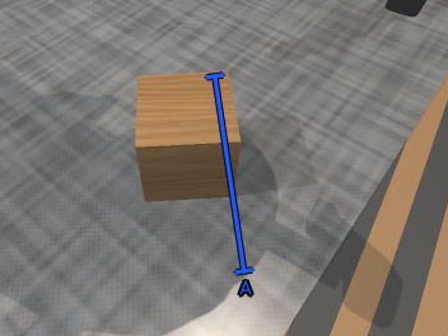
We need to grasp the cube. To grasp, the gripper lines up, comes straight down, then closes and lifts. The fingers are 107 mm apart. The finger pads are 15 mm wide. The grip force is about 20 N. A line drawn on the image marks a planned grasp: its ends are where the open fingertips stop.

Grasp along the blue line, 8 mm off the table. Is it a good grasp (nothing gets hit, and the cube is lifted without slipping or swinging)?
Yes
